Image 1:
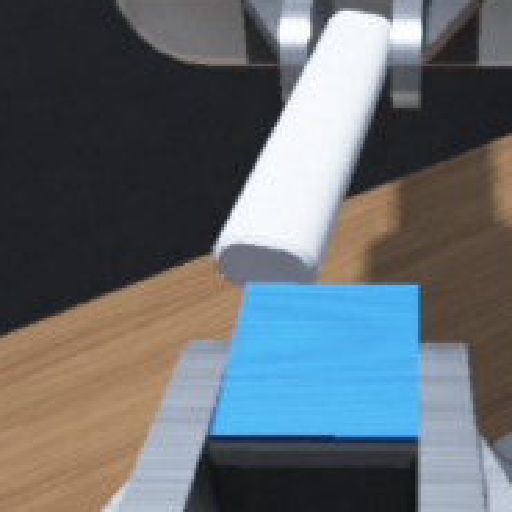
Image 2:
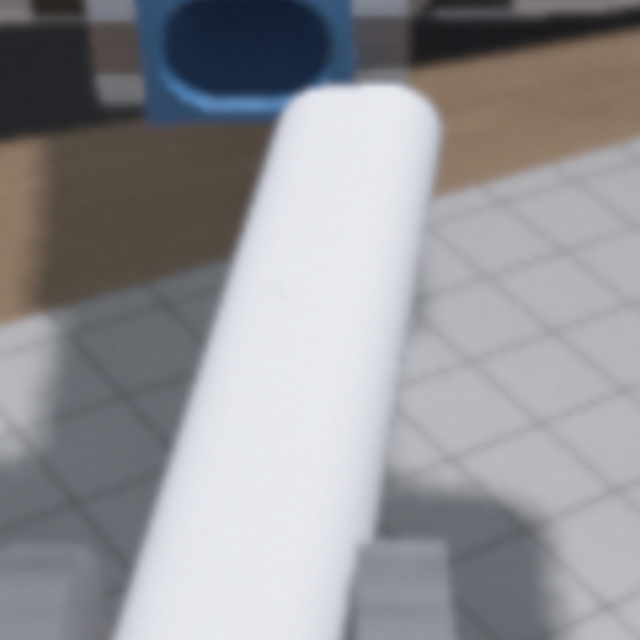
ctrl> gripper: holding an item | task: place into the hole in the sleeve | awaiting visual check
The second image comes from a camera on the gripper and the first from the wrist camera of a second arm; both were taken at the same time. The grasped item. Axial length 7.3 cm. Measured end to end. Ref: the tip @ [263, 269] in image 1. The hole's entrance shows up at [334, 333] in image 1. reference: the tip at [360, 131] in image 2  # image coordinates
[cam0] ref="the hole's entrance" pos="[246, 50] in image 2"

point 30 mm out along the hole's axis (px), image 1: [350, 189]
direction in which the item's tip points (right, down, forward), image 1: [-0.13, 0.58, -0.81]
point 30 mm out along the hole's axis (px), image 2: [226, 235]
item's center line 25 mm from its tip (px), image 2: [318, 304]
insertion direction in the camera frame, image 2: [-0.01, -0.60, 0.80]
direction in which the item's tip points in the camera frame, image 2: [0.11, -0.59, 0.80]
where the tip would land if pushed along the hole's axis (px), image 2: [359, 58]
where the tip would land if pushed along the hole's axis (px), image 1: [248, 339]
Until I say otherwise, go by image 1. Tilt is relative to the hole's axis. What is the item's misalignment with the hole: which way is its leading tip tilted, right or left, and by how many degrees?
Left, 7 degrees
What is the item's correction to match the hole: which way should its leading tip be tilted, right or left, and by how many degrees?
Right, 7 degrees
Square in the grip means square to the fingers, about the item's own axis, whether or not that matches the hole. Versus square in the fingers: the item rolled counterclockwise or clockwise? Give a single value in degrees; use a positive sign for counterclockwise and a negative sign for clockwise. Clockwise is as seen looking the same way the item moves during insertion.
7
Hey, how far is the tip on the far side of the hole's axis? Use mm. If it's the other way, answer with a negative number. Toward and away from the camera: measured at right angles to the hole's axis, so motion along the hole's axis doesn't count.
3
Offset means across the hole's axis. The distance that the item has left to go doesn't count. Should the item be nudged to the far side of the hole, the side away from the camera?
No
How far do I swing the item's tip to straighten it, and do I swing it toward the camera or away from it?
2°, toward the camera
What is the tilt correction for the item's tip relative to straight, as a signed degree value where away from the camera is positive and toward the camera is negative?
-2°
